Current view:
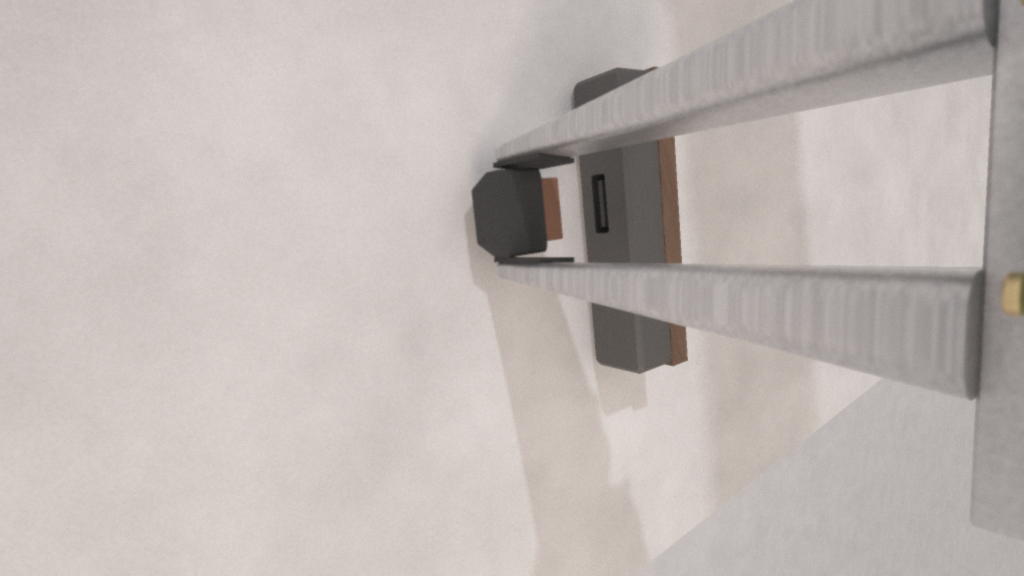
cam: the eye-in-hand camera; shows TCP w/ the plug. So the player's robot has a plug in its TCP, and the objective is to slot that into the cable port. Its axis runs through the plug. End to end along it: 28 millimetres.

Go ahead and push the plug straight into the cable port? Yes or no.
Yes. It's lined up and straight, so slide it straight in.
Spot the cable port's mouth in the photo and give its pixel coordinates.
(600, 204)
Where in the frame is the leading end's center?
(555, 208)
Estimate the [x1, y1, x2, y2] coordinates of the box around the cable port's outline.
[591, 173, 609, 233]
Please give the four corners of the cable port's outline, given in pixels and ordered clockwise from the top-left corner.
(591, 175), (604, 173), (609, 233), (595, 233)
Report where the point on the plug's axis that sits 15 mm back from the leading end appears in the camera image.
(516, 212)
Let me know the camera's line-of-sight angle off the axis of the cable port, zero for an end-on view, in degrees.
45
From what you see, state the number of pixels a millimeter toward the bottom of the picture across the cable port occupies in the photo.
3.0
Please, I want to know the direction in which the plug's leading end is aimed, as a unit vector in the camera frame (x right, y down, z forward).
[0.81, -0.16, 0.57]
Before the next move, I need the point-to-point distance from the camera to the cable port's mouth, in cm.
18.2 cm
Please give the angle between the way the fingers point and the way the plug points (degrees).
93
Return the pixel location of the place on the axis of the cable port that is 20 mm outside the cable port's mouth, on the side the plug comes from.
(554, 208)
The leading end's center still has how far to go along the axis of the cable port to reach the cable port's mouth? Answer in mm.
20 mm
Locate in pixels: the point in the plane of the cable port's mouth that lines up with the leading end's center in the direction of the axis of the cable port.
(599, 204)
